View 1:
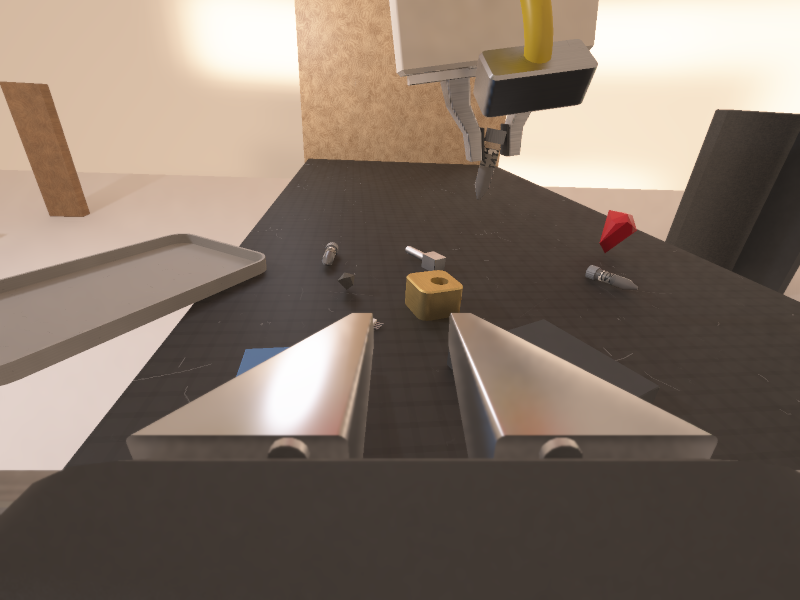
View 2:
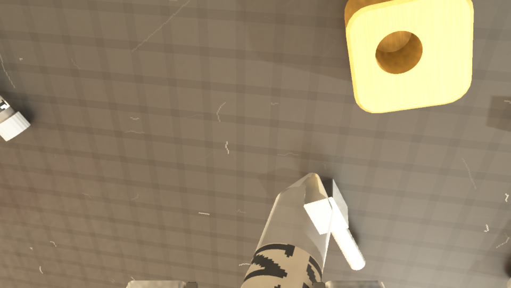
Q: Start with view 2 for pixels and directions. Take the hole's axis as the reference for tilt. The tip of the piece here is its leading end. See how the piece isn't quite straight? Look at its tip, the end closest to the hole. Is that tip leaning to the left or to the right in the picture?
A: Right
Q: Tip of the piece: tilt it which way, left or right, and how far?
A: 7° to the left
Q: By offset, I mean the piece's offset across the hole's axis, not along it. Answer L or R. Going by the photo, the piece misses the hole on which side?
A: L
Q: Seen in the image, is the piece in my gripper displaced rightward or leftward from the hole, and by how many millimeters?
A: Leftward, 25.5 mm
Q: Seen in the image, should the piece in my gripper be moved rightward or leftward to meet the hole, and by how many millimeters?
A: Rightward, 25.5 mm
